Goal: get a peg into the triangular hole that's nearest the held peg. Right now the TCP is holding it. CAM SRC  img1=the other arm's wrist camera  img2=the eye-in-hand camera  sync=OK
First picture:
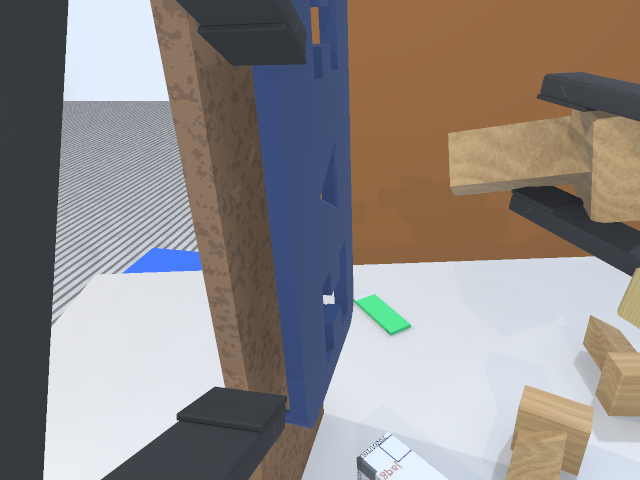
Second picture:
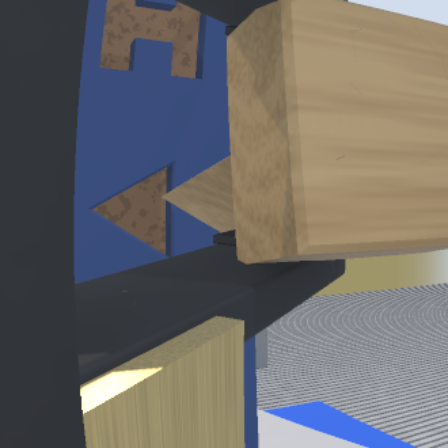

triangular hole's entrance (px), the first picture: (331, 182)
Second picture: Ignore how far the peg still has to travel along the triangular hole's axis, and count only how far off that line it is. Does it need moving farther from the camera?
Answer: No.
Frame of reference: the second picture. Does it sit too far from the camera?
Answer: Yes.
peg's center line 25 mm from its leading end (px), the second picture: (274, 175)
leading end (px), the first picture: (450, 172)
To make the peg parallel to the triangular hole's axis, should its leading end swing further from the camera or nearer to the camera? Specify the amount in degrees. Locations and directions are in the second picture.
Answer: 0°
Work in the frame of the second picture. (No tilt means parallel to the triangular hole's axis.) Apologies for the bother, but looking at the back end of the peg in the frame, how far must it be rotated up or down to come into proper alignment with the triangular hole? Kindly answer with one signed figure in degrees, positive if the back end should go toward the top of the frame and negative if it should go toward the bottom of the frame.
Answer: -9°
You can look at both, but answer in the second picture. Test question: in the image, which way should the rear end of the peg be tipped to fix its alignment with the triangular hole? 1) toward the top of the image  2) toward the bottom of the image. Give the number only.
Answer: 2
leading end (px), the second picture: (224, 197)
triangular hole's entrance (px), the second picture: (146, 210)
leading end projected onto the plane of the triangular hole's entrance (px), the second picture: (167, 197)
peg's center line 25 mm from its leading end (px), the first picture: (523, 163)
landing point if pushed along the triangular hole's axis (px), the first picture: (335, 167)
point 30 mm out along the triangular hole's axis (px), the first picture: (409, 186)
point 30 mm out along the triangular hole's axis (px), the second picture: (177, 213)
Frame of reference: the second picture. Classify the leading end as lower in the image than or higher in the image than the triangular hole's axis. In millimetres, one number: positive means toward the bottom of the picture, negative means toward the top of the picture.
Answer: -4.1
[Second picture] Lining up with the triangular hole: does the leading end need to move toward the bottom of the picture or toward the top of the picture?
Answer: down
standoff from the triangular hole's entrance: 44.4 mm
